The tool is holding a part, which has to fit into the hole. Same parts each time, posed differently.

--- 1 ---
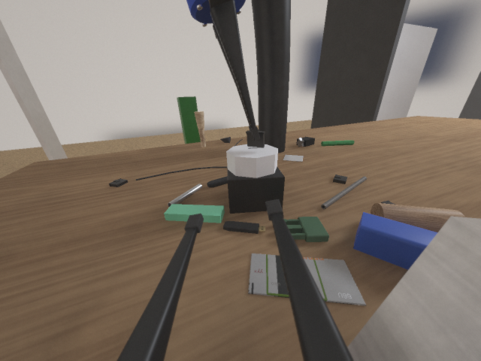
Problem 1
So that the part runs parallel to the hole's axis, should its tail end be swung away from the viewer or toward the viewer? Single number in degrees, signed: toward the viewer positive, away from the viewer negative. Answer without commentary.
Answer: -5

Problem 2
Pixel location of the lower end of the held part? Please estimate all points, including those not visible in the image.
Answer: (255, 146)

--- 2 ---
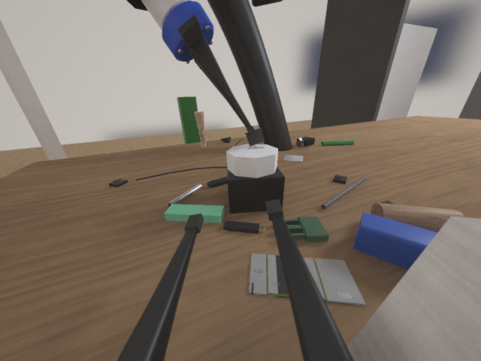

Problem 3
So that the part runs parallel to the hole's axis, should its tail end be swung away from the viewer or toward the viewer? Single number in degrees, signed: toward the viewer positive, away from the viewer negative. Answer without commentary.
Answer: 6

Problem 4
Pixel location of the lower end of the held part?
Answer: (256, 143)

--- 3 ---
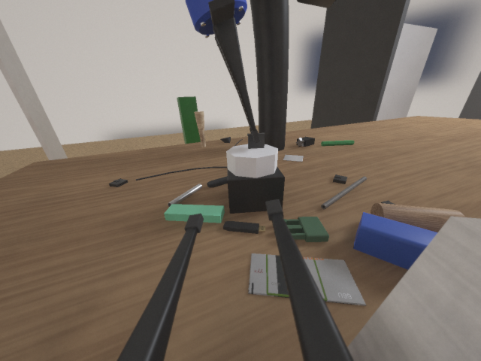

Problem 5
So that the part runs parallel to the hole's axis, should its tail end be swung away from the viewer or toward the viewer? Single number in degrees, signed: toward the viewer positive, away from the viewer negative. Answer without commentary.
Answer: 0

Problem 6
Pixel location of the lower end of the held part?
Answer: (256, 147)
